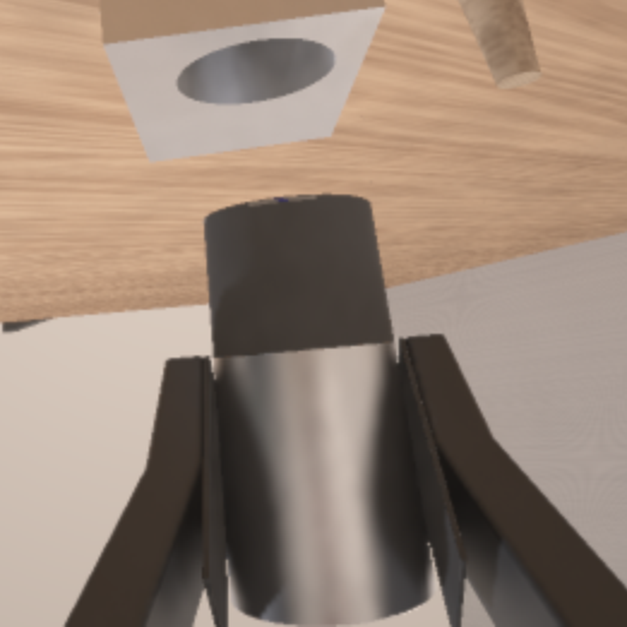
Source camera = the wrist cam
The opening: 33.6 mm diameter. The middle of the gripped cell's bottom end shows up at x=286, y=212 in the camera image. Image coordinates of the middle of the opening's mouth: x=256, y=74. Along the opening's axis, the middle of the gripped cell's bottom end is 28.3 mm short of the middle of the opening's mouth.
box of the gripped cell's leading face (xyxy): [204, 192, 370, 228]
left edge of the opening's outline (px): x=177, y=88
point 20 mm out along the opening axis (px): x=272, y=167
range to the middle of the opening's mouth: 14.5 cm
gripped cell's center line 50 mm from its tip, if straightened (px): x=340, y=509
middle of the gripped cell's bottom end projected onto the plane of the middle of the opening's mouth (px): x=262, y=80
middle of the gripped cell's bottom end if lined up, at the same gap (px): x=280, y=209
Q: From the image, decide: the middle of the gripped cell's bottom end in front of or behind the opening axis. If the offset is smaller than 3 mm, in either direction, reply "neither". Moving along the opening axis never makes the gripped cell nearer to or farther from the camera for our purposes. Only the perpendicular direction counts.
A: behind
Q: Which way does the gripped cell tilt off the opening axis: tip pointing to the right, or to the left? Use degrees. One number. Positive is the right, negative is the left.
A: 3
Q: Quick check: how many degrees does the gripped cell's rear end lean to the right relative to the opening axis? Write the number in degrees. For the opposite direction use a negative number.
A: -3
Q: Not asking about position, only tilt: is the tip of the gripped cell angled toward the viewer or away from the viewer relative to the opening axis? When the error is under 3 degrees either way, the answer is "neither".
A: neither
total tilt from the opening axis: 4 degrees
